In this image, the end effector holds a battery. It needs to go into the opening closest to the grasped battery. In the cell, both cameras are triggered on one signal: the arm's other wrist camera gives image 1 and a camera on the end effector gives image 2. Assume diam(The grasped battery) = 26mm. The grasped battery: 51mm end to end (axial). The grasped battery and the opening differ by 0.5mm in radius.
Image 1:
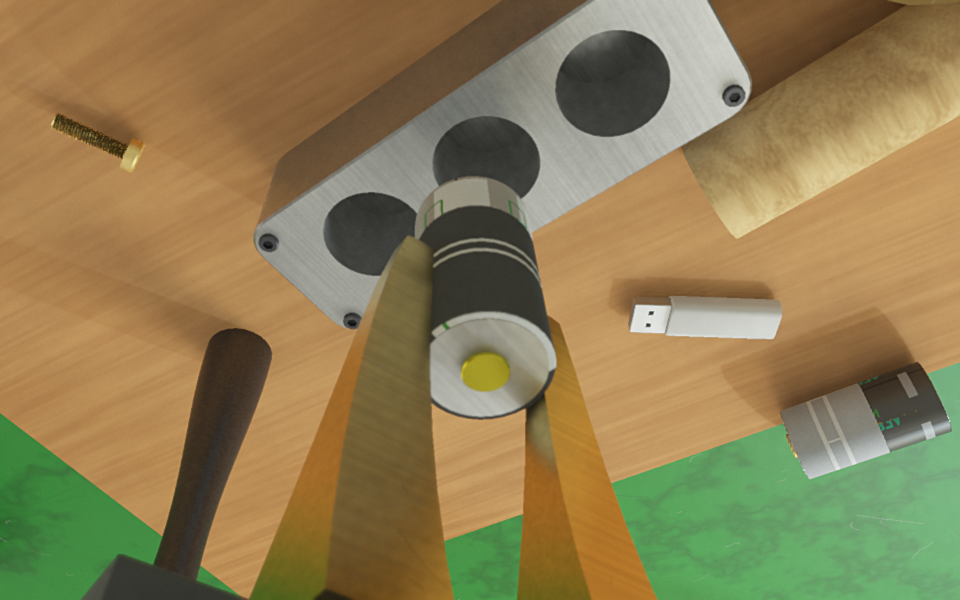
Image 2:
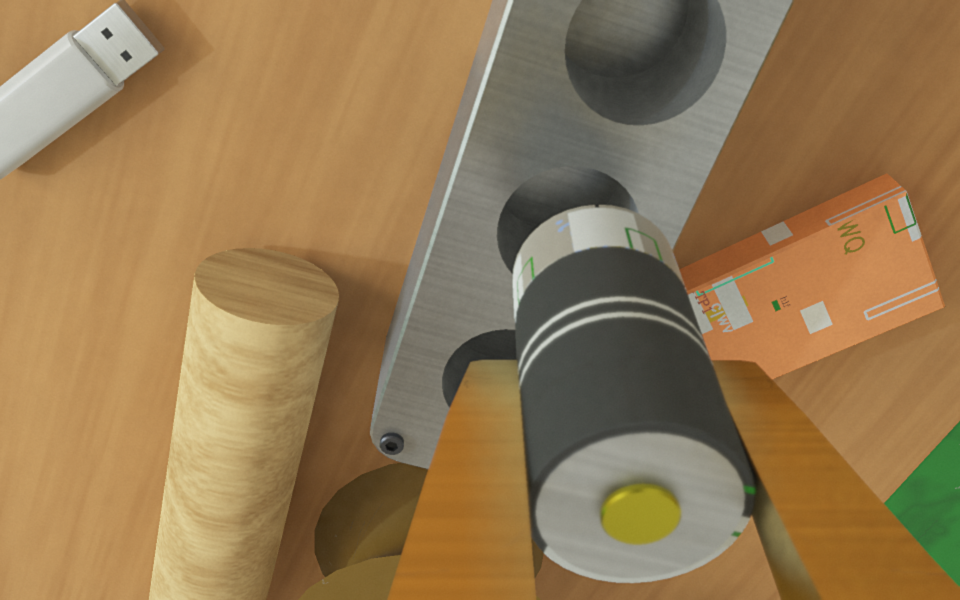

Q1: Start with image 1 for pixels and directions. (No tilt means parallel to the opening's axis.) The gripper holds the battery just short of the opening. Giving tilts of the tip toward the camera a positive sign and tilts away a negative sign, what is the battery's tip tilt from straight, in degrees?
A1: -3°
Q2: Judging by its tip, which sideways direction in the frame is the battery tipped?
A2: Left
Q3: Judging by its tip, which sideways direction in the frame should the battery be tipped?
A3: Right
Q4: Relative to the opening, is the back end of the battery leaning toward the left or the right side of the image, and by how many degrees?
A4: Toward the right side, 2 degrees
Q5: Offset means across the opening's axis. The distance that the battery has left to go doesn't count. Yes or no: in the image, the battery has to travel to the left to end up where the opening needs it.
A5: No
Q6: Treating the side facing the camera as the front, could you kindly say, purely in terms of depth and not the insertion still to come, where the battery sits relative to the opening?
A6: Behind it
